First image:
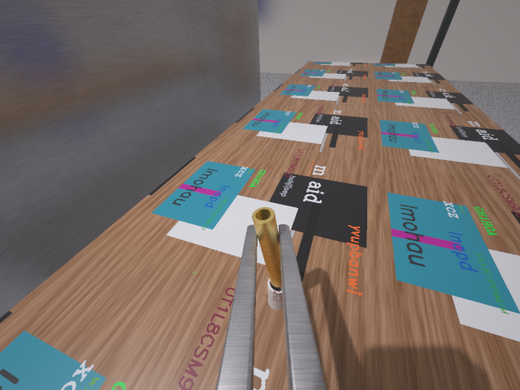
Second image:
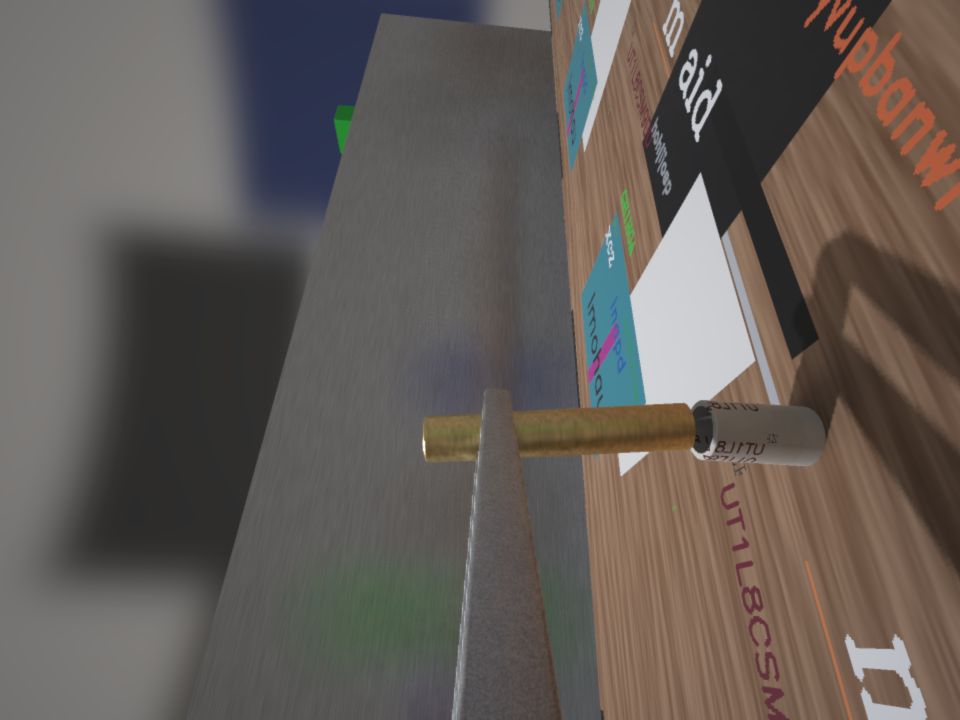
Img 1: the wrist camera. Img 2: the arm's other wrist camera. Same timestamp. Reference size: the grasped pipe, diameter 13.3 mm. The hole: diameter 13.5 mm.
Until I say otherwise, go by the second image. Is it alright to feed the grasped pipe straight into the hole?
No. Swing the grasped pipe's back end 7° up in the image and 5° closer to the camera, pivoting on its tip. Move the grasped pipe 0.7 mm down in the image. Then guide it straight in.
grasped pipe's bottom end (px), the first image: [278, 279]
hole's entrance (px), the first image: [278, 282]
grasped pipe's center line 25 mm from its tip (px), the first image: [274, 261]
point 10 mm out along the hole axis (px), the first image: [278, 276]
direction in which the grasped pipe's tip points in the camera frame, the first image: [0.17, 0.73, 0.66]
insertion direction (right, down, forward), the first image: [0.03, 0.76, 0.65]
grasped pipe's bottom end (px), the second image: [685, 426]
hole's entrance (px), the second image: [700, 429]
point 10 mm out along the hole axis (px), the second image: [665, 427]
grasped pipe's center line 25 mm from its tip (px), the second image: [597, 430]
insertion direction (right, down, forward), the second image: [1.00, 0.07, 0.05]
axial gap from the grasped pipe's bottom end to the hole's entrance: 4.1 mm
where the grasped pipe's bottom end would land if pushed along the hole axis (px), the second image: [699, 427]
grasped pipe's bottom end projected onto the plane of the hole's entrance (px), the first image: [278, 282]
